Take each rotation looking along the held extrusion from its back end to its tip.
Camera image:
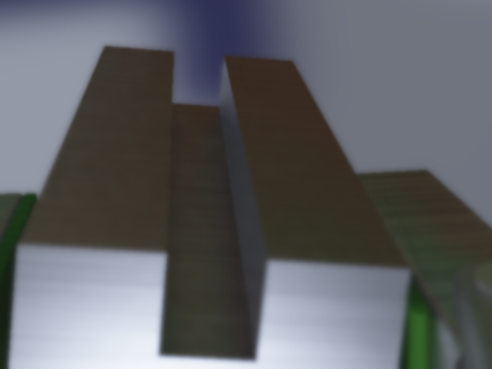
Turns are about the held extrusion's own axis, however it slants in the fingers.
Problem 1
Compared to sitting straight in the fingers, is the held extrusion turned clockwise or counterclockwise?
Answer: clockwise
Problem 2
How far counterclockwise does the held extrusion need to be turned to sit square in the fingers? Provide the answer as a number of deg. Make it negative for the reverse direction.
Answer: 7
